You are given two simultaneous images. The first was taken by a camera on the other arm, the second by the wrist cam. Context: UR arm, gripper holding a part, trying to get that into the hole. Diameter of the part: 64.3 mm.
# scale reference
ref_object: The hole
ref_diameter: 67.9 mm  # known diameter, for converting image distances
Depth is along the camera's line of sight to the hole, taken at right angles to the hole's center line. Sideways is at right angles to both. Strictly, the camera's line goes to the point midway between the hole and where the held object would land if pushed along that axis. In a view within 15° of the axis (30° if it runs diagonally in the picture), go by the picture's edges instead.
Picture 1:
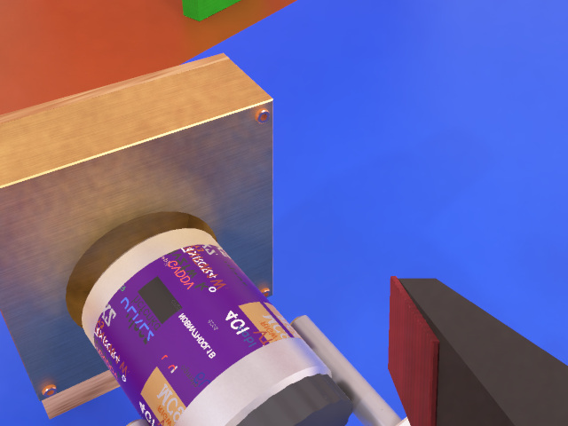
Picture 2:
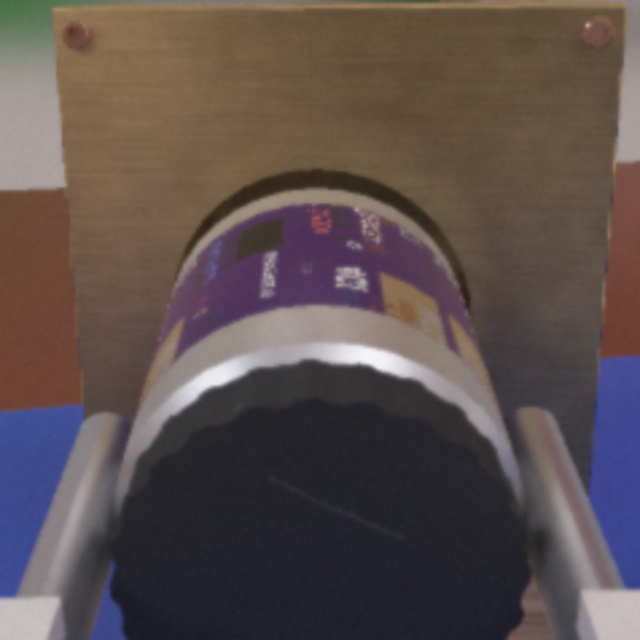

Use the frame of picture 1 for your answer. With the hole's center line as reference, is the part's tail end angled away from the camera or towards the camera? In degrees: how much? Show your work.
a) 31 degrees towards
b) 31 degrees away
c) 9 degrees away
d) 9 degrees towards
If it were straight, the part would be seen about 49° from end-on
It's seen about 58° from end-on
Its tail end leans 58 - 49 = 9° away from the camera, so its leading end points towards the camera
Answer: c
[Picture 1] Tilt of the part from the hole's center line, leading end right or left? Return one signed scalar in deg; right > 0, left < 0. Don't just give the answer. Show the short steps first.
Leading end at x=151, y=285
50 mm back along its center line: x=219, y=373
If it were straight, that would be at x=205, y=372
The difference has a component of 12.2 px right
At about 2.74 px/mm, that's 12.2 / 2.74 = 4.5 mm
Its tail end leans asin(4.5 / 50) = 5° that way, so its leading end points left
Answer: -5
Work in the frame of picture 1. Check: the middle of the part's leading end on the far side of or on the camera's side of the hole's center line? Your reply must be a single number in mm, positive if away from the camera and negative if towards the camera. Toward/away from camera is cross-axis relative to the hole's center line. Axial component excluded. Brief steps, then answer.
Picture 1: leading end at x=151, y=285, hole at x=146, y=277
Picture 2: leading end at x=316, y=326, hole at x=319, y=319
Let g be the gap along the axis, d the offset away from picture 1's camera, and s the offset to the right in picture 1
s ≈ 0.0 mm
In picture 1 it looks 4.0 mm out along the axis: 0.75 g + 0.66 d = 4.0
In picture 2 it looks 0.0 mm across the axis (right is positive): 0.57 d + 0.82 s = 0.0
Solving: g = 5.3 mm, d = 0.0 mm
Answer: 0.0
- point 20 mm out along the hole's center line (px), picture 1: x=165, y=308
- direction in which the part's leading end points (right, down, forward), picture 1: [-0.62, -0.62, 0.49]
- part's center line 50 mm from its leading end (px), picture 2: x=318, y=440
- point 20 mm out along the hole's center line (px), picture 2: x=307, y=347
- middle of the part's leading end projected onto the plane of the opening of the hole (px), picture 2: x=319, y=319
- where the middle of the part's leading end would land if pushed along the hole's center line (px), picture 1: x=146, y=277
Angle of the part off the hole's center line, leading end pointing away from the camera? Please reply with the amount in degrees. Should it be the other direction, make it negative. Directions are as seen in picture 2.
-4
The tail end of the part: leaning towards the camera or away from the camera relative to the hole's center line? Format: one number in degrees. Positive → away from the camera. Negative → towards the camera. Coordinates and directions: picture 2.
+4
